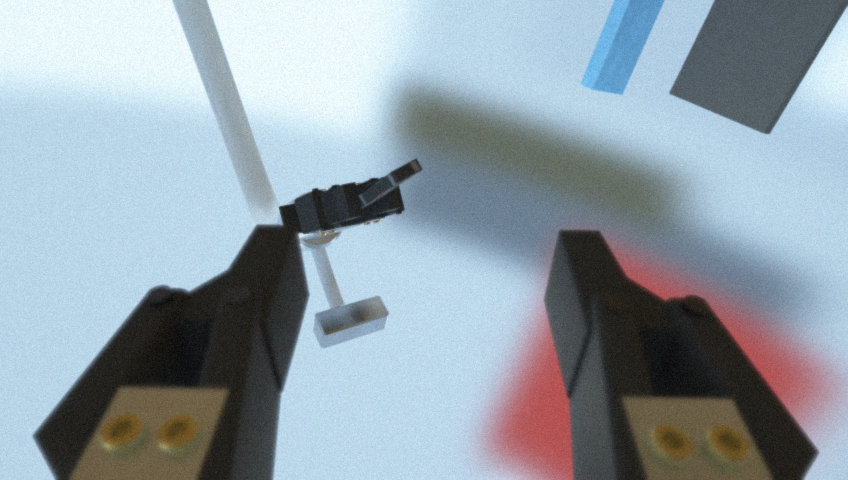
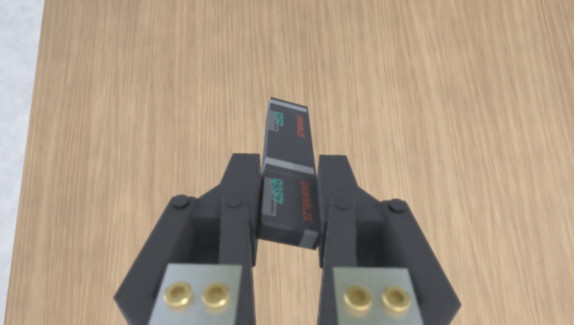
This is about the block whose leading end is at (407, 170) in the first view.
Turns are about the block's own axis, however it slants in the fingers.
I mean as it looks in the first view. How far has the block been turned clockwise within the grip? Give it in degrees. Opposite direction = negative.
-16
